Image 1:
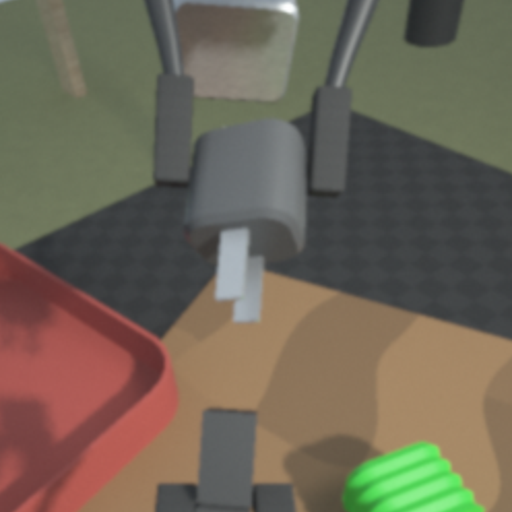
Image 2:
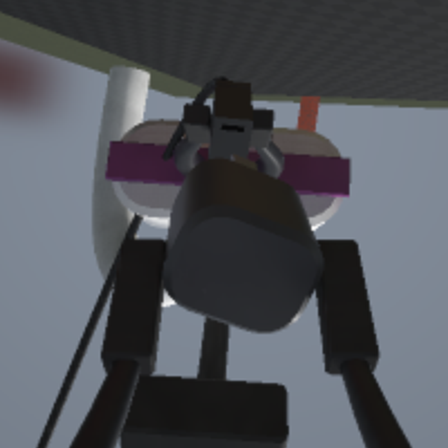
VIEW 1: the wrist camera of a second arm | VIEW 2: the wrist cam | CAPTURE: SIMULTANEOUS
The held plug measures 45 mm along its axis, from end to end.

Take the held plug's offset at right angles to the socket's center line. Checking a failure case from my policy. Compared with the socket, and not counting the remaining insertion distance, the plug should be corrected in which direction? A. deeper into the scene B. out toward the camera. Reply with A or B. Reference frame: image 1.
B
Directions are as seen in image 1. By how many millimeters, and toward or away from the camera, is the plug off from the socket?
4.9 mm away from the camera.
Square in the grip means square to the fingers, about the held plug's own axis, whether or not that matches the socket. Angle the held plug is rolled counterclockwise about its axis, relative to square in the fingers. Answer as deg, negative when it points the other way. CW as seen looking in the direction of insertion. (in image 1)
-23.4
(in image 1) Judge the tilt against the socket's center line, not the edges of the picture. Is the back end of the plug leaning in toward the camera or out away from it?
away
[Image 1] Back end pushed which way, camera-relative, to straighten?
Toward the camera.
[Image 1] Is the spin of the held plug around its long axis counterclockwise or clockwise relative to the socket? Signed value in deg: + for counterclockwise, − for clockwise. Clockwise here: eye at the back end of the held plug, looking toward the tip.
-17.3
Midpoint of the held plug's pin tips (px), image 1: (238, 311)
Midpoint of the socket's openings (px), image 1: (231, 410)
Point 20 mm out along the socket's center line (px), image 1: (237, 321)
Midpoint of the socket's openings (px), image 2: (230, 146)
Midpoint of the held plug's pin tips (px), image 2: (232, 181)
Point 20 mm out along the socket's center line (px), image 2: (230, 189)
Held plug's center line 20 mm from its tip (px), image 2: (236, 215)
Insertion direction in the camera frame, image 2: [-0.03, -0.52, 0.85]
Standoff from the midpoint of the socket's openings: 22.9 mm
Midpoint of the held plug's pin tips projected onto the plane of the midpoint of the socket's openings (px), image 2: (231, 132)
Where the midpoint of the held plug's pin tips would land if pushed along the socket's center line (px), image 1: (232, 409)
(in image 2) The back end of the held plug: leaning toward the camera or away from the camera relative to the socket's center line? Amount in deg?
15.9° toward
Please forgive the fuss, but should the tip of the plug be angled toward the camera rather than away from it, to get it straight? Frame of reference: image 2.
Yes
